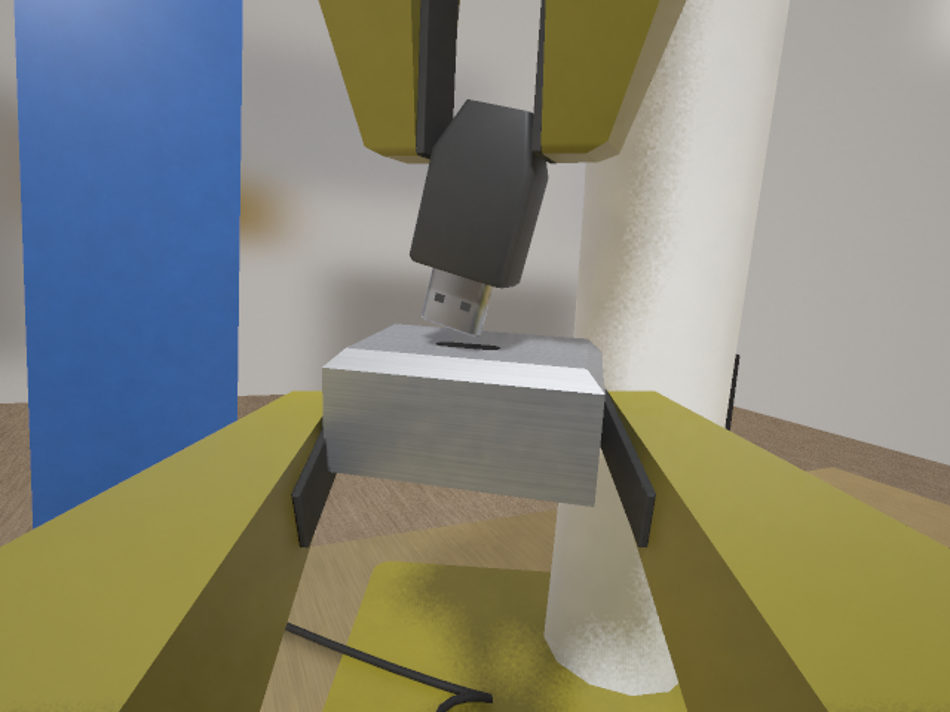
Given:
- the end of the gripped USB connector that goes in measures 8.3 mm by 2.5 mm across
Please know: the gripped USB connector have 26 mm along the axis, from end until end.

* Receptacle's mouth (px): (467, 345)
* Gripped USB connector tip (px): (450, 326)
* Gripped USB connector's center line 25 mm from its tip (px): (501, 122)
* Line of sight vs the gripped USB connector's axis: 76.7 deg
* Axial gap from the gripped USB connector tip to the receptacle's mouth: 3 mm
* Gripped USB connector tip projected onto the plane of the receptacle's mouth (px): (449, 349)
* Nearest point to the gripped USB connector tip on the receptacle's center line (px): (468, 323)
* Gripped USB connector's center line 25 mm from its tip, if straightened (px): (456, 116)
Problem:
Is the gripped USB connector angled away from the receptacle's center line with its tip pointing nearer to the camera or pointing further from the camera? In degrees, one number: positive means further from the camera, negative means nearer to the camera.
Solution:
2.9
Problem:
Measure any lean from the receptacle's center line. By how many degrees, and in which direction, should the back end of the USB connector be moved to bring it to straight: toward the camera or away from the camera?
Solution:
2.9°, away from the camera
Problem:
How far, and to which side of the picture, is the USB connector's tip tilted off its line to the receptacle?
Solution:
11.9° to the left
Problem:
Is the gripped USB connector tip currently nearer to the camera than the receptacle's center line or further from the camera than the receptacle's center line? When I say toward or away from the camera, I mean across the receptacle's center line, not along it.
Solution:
Nearer
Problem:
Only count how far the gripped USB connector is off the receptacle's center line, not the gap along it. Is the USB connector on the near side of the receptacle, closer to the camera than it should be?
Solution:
Yes
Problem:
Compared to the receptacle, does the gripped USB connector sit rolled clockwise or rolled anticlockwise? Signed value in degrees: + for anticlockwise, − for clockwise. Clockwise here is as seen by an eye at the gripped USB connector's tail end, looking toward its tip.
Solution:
-11.4
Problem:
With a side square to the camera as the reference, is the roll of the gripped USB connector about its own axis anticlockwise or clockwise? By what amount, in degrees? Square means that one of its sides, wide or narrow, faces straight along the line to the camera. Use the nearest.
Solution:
Clockwise, 22.7 deg
